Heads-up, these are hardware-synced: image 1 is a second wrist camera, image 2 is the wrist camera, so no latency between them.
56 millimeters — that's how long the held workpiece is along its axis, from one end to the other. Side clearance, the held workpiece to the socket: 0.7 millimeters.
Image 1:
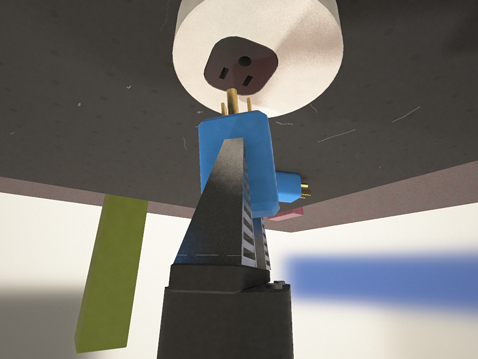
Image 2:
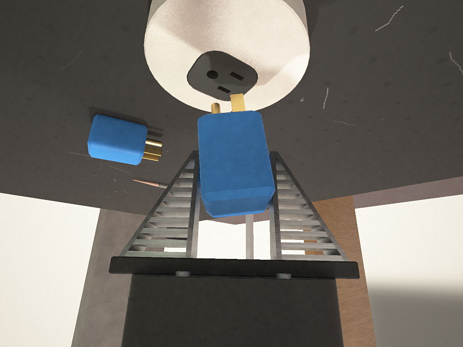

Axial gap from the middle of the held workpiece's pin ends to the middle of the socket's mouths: 13 mm
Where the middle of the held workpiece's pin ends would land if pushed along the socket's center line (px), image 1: [235, 75]
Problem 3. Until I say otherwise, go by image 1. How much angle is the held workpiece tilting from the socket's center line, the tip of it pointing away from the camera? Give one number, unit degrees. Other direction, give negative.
-5.8
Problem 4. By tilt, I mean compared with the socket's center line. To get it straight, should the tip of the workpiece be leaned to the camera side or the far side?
Lean it 5.8° to the far side.
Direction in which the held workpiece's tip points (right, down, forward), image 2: [-0.10, -0.90, 0.42]
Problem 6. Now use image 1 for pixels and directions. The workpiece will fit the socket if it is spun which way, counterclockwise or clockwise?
clockwise
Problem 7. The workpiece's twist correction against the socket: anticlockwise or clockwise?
The twist correction is clockwise.
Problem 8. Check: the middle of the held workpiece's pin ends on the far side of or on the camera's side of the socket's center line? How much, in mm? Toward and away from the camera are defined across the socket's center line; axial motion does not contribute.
Far side, 3 mm
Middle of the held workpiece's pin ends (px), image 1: [234, 97]
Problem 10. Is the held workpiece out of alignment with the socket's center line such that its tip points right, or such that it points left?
Left
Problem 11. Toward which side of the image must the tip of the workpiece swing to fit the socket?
Right
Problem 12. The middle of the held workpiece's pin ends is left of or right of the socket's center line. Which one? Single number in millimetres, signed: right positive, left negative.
-2
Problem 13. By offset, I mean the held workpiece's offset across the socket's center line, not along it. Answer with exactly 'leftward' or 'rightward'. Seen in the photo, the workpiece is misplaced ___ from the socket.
leftward
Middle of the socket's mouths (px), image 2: [222, 79]
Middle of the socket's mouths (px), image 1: [239, 70]
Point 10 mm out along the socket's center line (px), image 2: [221, 94]
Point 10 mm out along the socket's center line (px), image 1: [239, 87]
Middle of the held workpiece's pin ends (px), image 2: [226, 104]
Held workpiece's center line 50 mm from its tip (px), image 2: [237, 193]
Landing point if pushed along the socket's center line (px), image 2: [227, 83]
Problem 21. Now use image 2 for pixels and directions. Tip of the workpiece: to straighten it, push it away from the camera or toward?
Toward
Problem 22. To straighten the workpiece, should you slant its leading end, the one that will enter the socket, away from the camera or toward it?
toward
